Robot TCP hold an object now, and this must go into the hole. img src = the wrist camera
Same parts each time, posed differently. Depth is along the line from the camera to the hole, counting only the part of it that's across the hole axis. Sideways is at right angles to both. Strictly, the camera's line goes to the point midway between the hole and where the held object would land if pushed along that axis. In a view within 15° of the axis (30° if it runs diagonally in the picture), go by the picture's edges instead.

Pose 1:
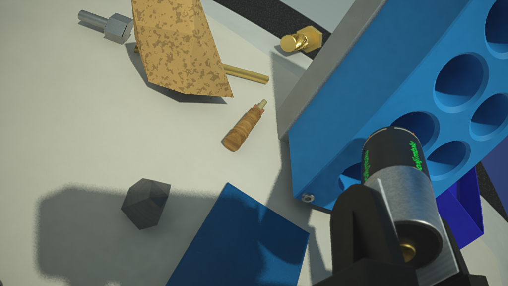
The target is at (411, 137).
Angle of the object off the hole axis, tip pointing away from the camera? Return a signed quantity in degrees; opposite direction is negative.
17
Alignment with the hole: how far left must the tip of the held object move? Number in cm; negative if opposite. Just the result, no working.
-1.09
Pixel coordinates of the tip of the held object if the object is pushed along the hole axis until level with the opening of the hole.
(384, 136)

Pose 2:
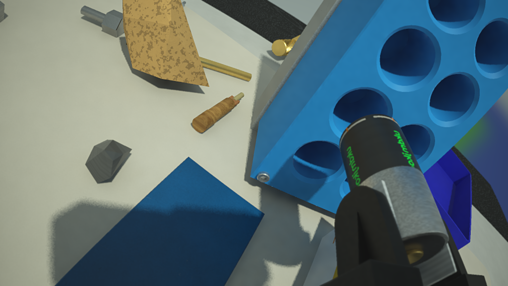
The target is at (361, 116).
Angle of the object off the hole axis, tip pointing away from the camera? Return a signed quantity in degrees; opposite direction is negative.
-5
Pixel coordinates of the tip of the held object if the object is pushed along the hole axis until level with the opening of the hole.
(360, 112)

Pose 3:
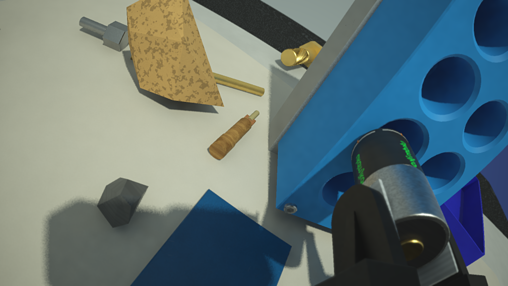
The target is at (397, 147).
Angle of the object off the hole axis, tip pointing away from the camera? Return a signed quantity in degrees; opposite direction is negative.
11
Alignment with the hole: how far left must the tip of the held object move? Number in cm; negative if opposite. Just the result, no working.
-0.83
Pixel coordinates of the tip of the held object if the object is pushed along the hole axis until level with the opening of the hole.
(378, 149)

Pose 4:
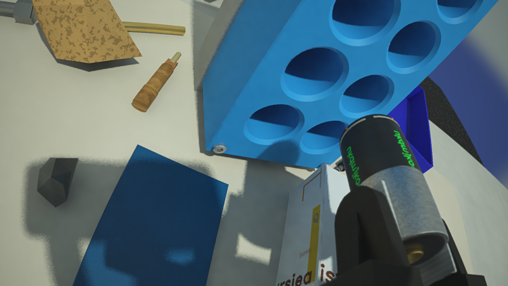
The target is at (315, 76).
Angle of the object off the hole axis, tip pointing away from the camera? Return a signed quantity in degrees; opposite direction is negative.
15
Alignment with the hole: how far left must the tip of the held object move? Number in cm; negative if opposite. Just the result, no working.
0.94
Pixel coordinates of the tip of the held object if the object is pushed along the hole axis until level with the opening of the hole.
(345, 88)

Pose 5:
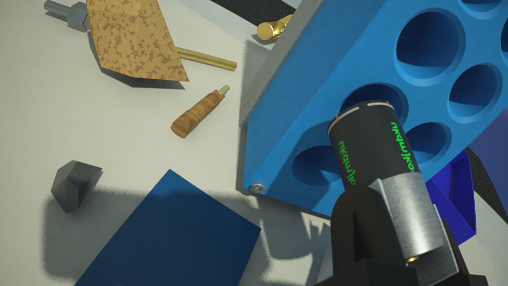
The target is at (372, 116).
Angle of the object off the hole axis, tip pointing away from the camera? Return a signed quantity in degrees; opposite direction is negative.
-21
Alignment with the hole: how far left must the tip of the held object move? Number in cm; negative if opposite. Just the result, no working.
-0.49
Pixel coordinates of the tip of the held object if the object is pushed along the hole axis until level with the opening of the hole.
(357, 112)

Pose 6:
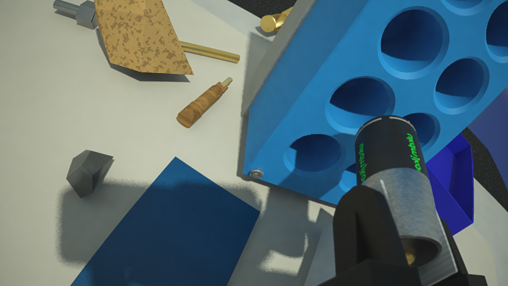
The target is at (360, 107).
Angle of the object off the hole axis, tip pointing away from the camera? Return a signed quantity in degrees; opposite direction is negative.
5
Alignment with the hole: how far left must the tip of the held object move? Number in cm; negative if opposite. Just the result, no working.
0.50
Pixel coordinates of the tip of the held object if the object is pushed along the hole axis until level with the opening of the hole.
(377, 119)

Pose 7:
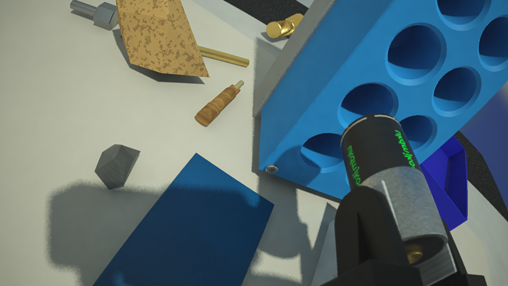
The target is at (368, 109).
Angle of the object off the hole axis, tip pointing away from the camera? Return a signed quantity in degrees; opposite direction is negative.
0
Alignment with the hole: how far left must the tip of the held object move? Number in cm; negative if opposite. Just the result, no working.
-0.34
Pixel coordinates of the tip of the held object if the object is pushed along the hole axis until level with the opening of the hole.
(358, 103)
